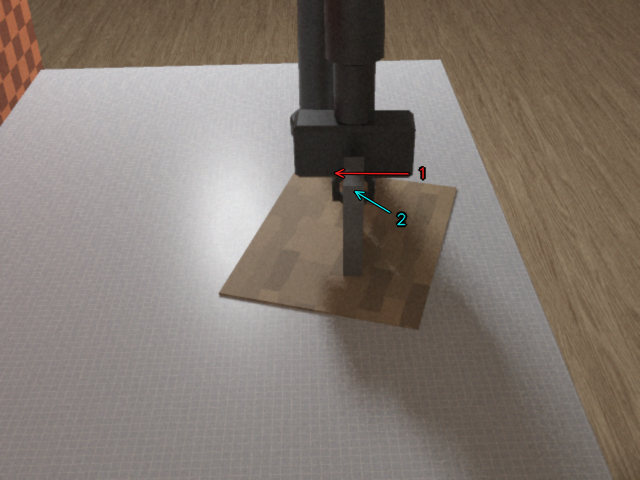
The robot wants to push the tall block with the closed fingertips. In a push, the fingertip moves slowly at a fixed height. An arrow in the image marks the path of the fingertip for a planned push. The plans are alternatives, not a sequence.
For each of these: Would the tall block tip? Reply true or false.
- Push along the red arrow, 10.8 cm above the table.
true
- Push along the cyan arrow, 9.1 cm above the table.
true
